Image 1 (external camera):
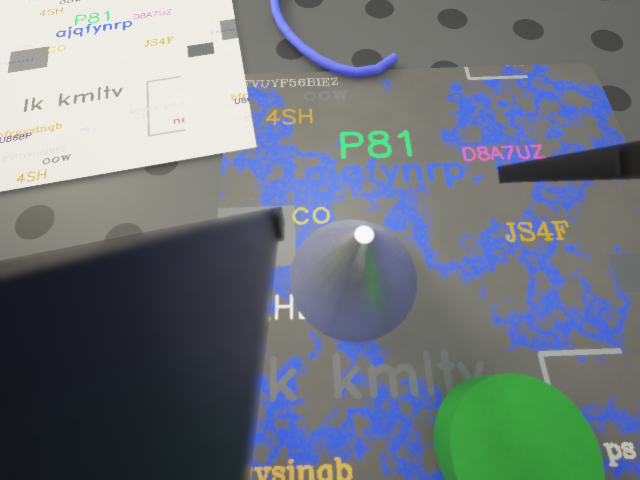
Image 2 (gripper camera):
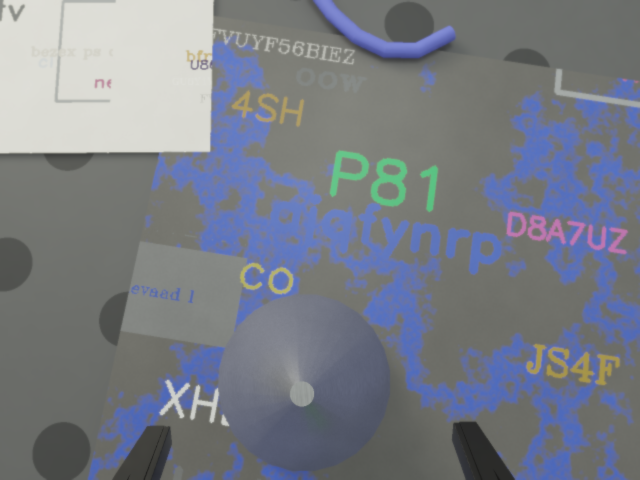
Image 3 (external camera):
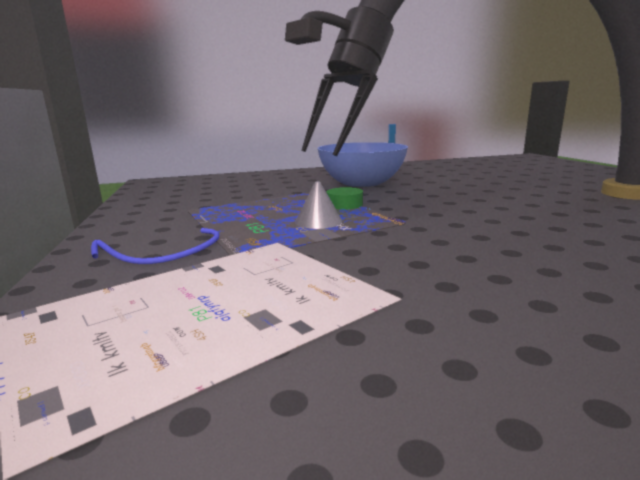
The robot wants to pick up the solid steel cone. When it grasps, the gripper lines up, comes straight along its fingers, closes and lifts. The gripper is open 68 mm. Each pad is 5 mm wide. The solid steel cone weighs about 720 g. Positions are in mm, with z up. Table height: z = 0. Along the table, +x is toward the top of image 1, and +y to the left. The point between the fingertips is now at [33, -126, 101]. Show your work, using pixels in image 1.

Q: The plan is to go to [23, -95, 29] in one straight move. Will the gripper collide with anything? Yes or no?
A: Path of the gripper's tip: [392, 194] to [303, 287]
Height above the table: 101 mm to 29 mm
After 66 mm, a finger hits the solid steel cone at [387, 257].
Answer: Yes
